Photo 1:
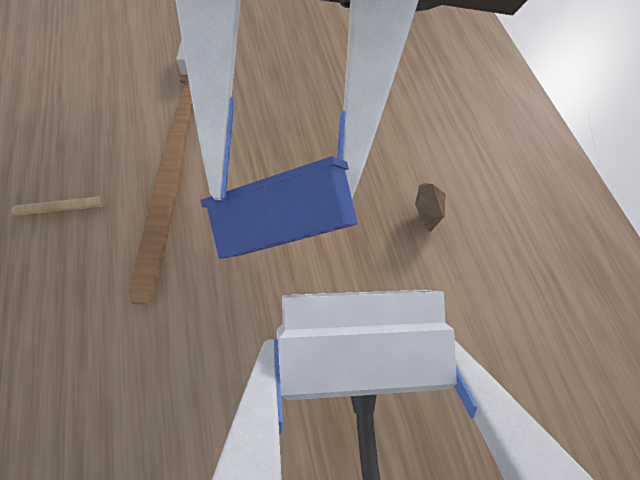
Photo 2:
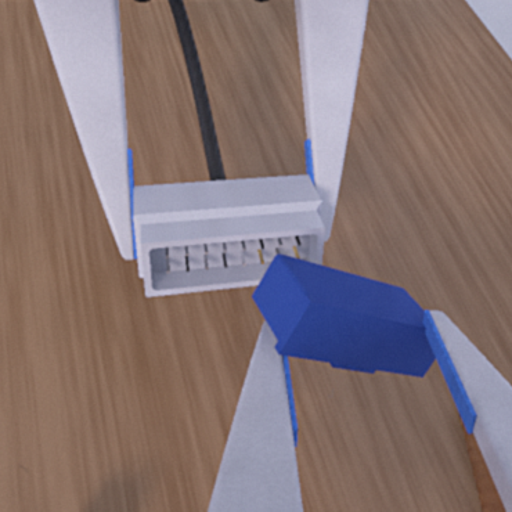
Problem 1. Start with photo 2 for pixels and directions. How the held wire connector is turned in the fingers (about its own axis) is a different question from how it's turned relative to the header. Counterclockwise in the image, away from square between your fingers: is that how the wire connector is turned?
No

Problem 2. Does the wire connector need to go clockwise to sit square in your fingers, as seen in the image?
No

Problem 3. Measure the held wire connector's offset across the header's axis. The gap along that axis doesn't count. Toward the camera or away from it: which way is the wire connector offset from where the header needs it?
Away

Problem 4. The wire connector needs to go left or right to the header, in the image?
Left

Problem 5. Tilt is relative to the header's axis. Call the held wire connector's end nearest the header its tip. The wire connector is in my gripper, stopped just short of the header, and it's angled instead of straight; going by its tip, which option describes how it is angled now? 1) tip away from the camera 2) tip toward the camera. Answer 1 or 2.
2

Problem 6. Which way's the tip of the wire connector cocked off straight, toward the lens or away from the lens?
Toward

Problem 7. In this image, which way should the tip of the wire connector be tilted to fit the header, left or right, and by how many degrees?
Right, 11.6 degrees

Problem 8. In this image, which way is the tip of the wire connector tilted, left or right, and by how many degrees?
Left, 11.6 degrees

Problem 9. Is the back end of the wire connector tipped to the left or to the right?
right

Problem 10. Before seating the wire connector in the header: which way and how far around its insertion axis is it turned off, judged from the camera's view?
clockwise 29.5°

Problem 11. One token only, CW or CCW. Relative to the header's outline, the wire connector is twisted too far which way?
CW
